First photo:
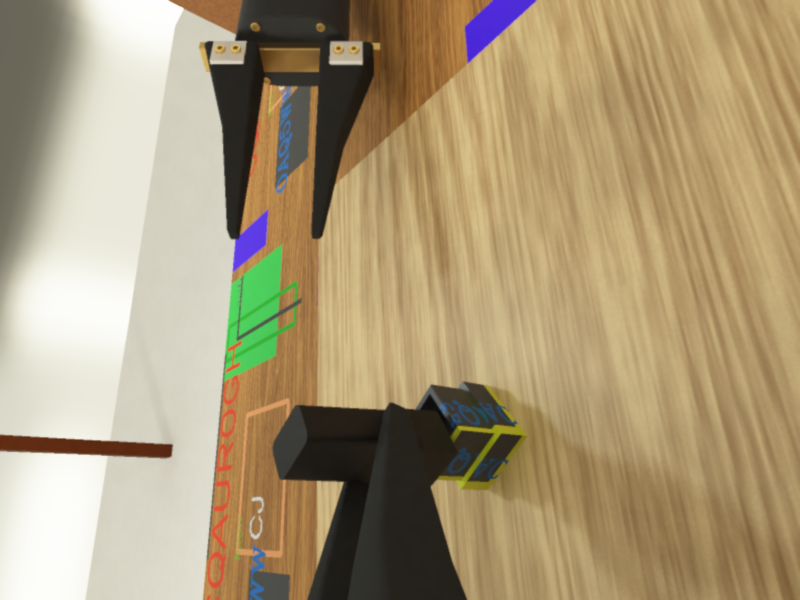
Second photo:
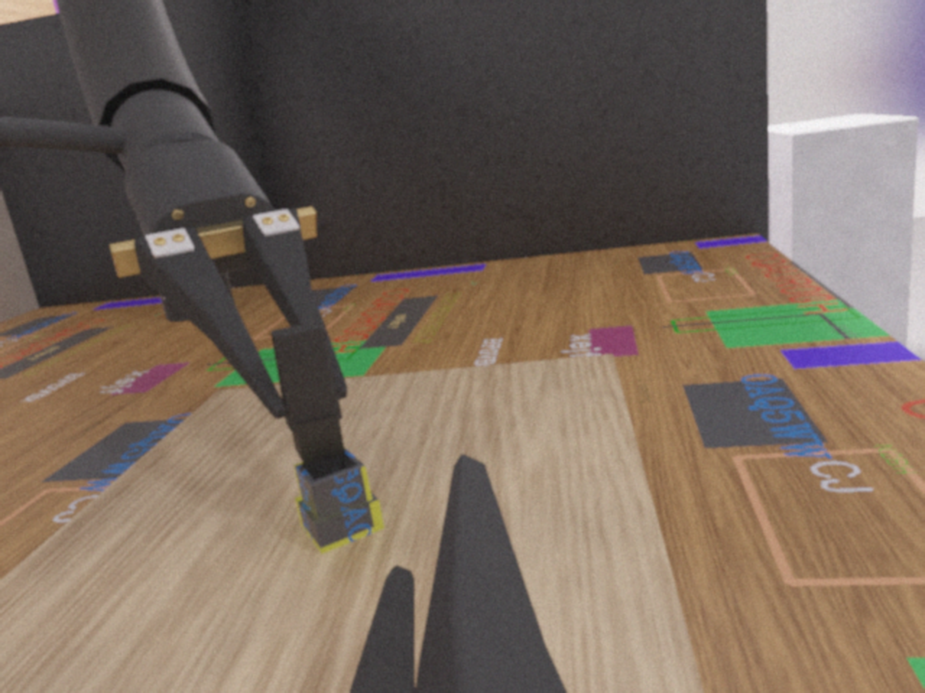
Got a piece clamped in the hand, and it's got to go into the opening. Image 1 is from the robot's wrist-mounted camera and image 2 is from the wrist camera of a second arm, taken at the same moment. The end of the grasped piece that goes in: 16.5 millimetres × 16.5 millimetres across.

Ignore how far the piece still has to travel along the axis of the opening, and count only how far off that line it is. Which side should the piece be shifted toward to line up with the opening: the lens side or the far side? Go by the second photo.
the lens side

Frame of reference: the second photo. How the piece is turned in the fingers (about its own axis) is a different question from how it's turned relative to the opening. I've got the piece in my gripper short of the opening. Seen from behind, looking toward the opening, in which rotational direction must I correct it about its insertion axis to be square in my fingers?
Counter-clockwise

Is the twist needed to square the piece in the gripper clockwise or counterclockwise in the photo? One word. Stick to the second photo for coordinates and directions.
counterclockwise

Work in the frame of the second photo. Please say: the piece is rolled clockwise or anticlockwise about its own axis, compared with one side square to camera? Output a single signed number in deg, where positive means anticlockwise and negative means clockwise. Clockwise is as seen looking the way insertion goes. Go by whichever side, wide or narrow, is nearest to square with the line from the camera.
9

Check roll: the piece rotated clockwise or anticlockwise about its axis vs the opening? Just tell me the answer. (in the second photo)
clockwise

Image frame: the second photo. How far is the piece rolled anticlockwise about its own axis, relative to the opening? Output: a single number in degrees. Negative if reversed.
-6

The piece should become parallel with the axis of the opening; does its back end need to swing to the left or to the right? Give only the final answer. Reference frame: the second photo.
left
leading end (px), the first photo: (435, 448)
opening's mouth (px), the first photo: (428, 430)
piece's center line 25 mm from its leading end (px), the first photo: (369, 445)
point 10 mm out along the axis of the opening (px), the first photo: (404, 428)
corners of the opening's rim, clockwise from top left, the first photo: (429, 393), (454, 430), (427, 469), (405, 431)
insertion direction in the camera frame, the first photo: [0.79, 0.20, 0.58]
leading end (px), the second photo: (320, 452)
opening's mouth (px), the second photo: (328, 464)
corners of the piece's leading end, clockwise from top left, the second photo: (296, 451), (334, 440), (344, 454), (304, 465)
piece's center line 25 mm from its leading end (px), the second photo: (309, 393)
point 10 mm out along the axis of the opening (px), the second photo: (323, 441)
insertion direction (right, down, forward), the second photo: [0.14, 0.94, 0.30]
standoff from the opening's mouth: 2 mm
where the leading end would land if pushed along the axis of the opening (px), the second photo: (321, 457)
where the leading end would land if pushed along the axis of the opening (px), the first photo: (440, 449)

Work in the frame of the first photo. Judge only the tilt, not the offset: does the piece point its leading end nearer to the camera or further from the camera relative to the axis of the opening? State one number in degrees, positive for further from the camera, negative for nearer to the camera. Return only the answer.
-1
